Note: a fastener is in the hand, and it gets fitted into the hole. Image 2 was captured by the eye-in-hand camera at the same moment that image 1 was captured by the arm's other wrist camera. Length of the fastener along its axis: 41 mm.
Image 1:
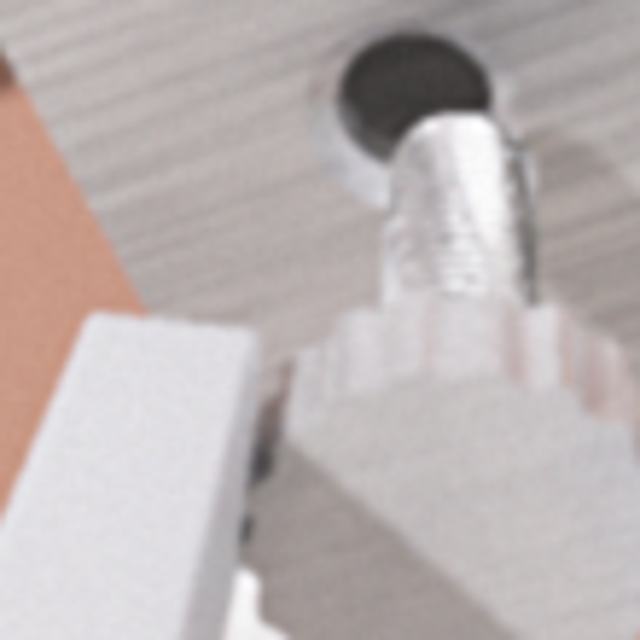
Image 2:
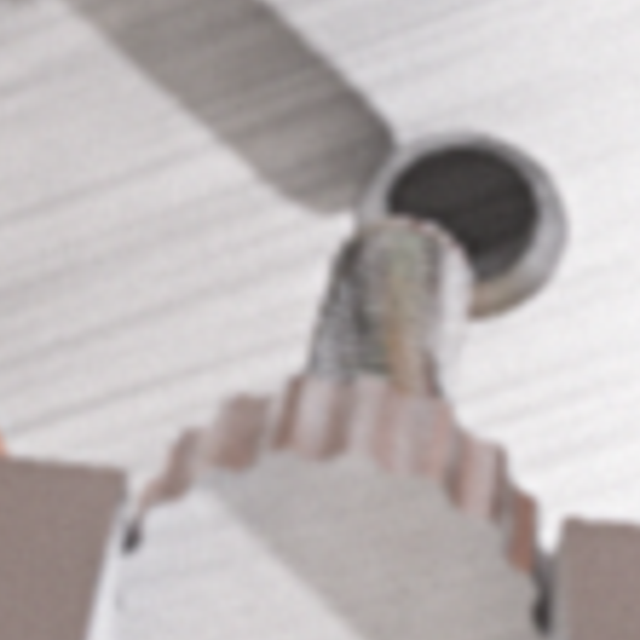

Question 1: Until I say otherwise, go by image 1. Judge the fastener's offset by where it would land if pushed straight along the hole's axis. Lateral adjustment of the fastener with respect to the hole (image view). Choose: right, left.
Left
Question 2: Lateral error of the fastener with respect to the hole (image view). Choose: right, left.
Right
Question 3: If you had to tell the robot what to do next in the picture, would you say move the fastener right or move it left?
I'd say move it left.
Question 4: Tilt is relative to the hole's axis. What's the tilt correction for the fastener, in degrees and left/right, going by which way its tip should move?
3° right
